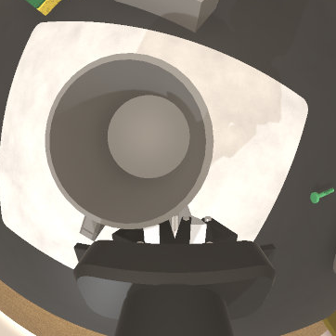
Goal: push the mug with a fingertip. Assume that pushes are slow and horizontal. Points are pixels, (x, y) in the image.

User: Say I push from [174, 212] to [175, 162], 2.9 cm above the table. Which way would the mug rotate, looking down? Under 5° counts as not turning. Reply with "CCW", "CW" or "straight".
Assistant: CCW
